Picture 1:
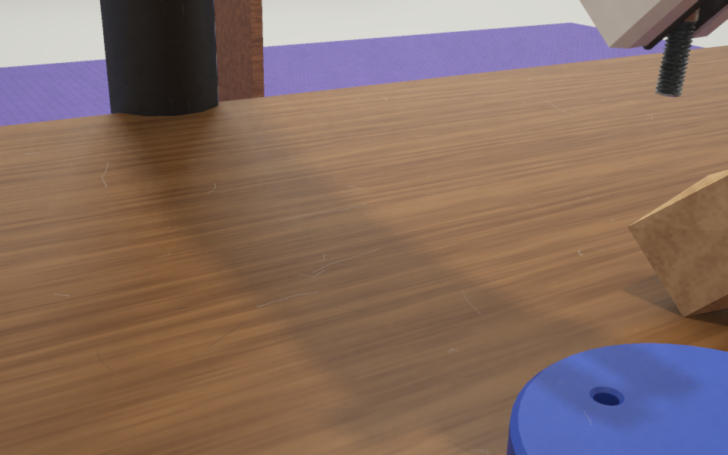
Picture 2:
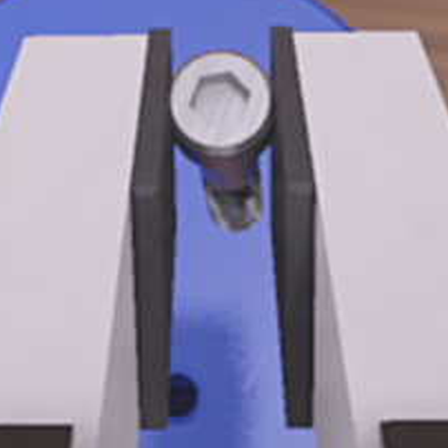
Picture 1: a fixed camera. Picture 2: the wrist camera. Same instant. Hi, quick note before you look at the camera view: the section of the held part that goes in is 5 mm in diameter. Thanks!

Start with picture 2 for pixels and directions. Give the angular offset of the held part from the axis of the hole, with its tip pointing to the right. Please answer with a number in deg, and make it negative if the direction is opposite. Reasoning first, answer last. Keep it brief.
Tip at (236, 206)
20 mm back along its center line: (225, 134)
If it were straight, that would be at (237, 141)
The difference has a component of 12.3 px to the left
At about 13.37 px/mm, that's 12.3 / 13.37 = 0.9 mm
Its top leans asin(0.9 / 20) = 3° that way, so its tip points to the right
Answer: 3
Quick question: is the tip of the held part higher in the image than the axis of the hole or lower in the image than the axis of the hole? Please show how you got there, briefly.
Tip at (236, 206), hole at (177, 394)
Gap along the axis ≈ 73.7 mm
Pushed straight in, it lands at (233, 332)
Its miss has a component of 61.8 px toward the top of the picture
Scale that way ≈ 7.51 px/mm
Offset = 61.8 / 7.51 = 8.2 mm
Answer: higher
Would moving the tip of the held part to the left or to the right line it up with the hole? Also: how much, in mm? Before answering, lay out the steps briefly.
Tip at (236, 206), hole at (177, 394)
Gap along the axis ≈ 73.7 mm
Pushed straight in, it lands at (233, 332)
Its miss has a component of 55.7 px to the right
Scale that way ≈ 7.08 px/mm
Offset = 55.7 / 7.08 = 7.9 mm
Answer: left, 7.9 mm
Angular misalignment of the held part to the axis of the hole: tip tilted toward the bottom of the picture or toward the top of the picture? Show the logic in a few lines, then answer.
Tip at (236, 206)
20 mm back along its center line: (225, 134)
If it were straight, that would be at (237, 141)
The difference has a component of 7.3 px toward the top of the picture
At about 13.04 px/mm, that's 7.3 / 13.04 = 0.6 mm
Its top leans asin(0.6 / 20) = 2° that way, so its tip points toward the bottom of the picture
Answer: down
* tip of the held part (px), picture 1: (667, 94)
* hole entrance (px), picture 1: (606, 395)
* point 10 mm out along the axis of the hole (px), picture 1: (612, 358)
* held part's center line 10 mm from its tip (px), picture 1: (679, 40)
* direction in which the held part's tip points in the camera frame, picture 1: [-0.07, 0.93, 0.36]
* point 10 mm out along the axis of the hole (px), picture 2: (174, 386)
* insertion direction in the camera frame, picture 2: [0.02, 0.46, 0.89]
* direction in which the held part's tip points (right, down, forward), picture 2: [0.06, 0.49, 0.87]
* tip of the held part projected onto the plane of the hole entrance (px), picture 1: (616, 424)
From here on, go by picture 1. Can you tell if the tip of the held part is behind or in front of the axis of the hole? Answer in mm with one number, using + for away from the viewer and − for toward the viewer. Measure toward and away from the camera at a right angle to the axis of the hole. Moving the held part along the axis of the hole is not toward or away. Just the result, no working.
-11.0
